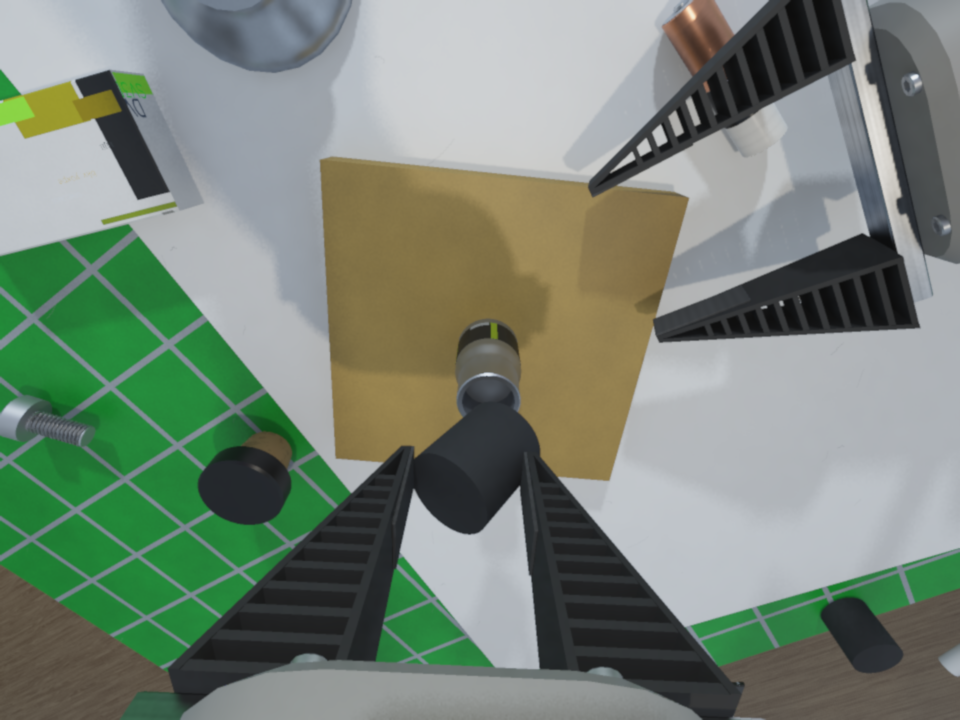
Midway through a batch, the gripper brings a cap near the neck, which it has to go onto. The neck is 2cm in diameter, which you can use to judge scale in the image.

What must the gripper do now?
Tilt the cap's back end 34.2° right, pivoting on its leading end. Shift the cap 4.3 mm left and 5.8 mm closer to the camera. Then push it straight on.
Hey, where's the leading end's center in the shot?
x=503, y=438
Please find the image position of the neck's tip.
x=488, y=402
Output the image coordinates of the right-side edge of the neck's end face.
x=519, y=401
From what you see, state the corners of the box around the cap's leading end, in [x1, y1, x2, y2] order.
[469, 401, 540, 473]
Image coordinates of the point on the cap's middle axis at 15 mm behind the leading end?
x=474, y=467
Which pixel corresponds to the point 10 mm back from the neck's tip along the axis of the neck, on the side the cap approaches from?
x=488, y=420
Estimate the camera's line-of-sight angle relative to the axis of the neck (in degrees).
32.0
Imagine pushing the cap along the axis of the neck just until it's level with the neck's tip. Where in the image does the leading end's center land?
x=502, y=417
